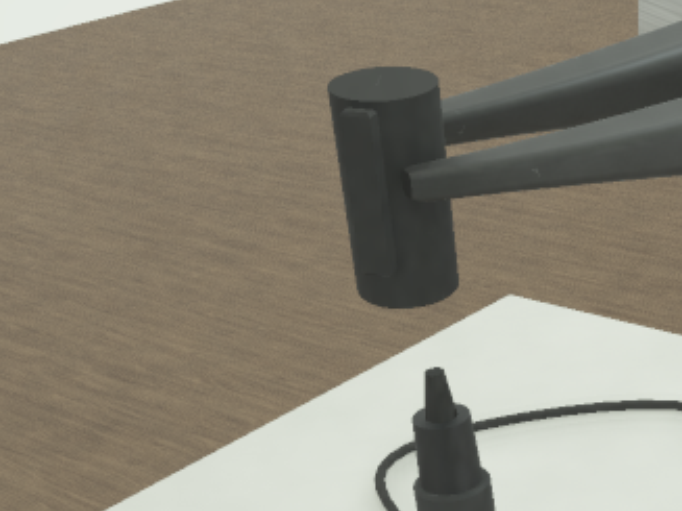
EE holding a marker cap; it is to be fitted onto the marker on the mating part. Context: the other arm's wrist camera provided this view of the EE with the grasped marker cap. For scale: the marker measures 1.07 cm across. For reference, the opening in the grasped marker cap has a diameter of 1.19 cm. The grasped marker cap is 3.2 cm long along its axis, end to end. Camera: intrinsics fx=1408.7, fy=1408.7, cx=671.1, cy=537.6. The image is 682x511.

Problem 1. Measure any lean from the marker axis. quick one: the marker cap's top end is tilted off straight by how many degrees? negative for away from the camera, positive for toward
+3.7°

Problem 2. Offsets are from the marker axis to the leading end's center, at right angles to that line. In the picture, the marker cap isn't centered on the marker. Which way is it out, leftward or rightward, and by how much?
Leftward, 1.8 mm

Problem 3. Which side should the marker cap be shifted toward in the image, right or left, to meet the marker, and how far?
Right, 1.8 mm

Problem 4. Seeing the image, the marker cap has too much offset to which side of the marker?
The left

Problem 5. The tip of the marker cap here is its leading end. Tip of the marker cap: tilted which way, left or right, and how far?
2.1° to the left
